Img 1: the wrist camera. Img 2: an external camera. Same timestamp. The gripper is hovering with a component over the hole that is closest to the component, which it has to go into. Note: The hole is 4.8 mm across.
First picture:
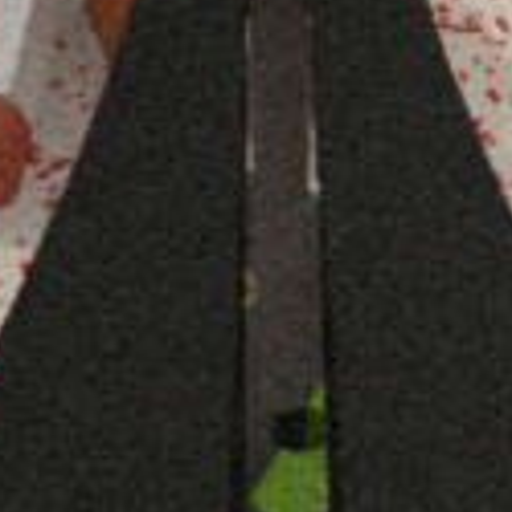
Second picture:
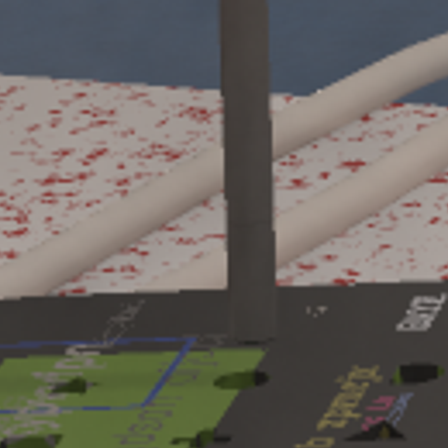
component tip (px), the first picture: (284,394)
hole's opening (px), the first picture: (299,428)
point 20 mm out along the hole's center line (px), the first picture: (318,237)
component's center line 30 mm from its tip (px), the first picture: (279,78)
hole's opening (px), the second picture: (241,380)
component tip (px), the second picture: (253,337)
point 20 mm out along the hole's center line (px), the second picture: (215,152)
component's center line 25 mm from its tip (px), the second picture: (244,49)
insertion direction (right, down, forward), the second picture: [0.07, 0.95, 0.30]
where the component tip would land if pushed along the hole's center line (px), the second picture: (258,377)
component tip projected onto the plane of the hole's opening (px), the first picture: (281,426)

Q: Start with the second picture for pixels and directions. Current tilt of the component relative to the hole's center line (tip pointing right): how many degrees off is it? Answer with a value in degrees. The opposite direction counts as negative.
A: -4.5

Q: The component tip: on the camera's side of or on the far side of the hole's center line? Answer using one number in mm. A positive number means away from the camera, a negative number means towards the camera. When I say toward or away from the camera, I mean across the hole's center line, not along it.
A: 0.2

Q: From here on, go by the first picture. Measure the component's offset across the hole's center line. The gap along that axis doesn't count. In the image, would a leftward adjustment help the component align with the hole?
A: No
